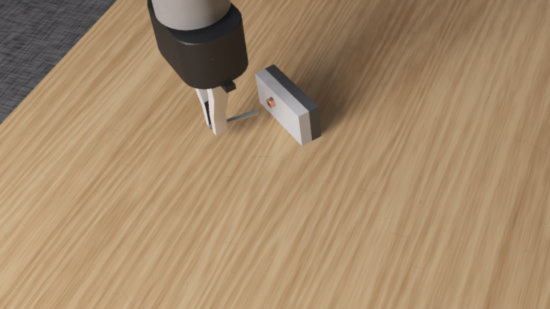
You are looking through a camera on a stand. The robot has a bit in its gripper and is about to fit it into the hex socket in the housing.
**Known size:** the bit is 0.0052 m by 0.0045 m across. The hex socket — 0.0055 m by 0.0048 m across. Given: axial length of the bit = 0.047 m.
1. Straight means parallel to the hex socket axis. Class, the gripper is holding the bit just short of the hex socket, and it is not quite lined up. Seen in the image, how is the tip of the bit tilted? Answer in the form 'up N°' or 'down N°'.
down 9°
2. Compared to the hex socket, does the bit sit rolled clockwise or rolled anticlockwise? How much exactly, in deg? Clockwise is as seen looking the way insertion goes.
Hard to tell from this view: somewhere between 67 deg clockwise and 15 deg anticlockwise. A closer look or another angle would help.
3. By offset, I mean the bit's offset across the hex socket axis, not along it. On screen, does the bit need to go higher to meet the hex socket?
Yes
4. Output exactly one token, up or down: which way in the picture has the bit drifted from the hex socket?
down
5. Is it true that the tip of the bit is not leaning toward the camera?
No
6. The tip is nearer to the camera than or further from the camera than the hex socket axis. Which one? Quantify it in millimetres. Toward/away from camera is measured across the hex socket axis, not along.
Hard to tell from this view: somewhere between 2.0 mm nearer and 10.0 mm further. A closer look or another angle would help.
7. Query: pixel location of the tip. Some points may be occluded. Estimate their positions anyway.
(257, 112)
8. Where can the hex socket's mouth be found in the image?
(268, 103)
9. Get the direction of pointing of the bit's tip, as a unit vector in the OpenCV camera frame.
[0.94, -0.30, 0.13]
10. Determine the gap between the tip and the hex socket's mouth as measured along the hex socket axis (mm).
12.3
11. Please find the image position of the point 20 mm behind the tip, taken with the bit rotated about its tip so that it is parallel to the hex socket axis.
(238, 121)
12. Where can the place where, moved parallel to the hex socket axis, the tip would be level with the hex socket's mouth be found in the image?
(269, 106)
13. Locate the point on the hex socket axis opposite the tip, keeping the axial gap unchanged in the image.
(257, 109)
